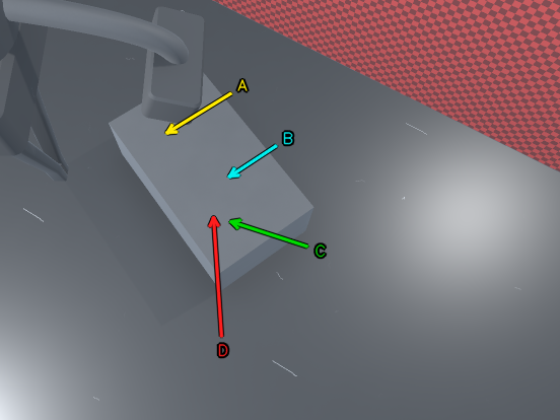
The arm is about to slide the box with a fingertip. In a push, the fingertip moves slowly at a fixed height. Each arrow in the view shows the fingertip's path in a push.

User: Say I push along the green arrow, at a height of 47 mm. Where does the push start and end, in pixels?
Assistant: From [306, 246] to [231, 221]

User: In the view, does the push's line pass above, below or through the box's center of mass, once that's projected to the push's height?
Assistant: Below it

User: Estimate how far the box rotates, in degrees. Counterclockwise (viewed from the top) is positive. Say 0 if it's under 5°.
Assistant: -12
